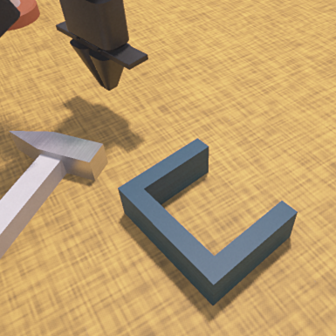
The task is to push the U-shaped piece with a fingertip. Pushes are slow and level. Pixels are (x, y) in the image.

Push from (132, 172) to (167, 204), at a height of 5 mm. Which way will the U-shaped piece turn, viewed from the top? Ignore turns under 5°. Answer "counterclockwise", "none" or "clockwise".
none
